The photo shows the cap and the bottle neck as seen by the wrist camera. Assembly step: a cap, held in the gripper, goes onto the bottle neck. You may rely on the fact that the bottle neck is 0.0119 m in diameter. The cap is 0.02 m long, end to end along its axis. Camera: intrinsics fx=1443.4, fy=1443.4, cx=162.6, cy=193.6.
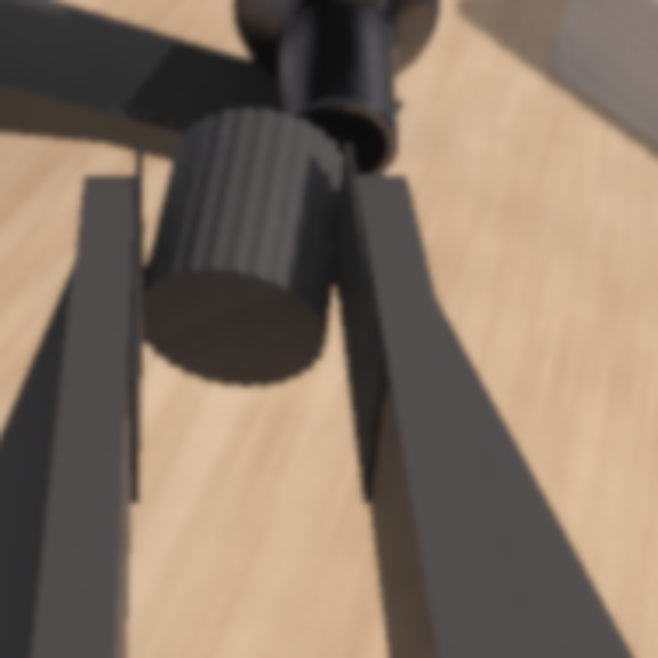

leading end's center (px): (260, 172)
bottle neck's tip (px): (339, 147)
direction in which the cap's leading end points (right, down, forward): [0.18, -0.73, 0.66]
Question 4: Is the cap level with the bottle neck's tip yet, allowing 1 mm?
no
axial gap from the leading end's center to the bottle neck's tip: 4.4 mm
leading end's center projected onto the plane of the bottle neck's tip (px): (261, 143)
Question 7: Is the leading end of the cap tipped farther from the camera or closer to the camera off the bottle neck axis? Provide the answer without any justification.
closer
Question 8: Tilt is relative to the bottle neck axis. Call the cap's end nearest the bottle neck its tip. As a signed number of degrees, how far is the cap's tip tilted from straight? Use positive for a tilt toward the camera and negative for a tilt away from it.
+5°
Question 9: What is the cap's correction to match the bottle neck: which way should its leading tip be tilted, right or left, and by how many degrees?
Left, 7 degrees
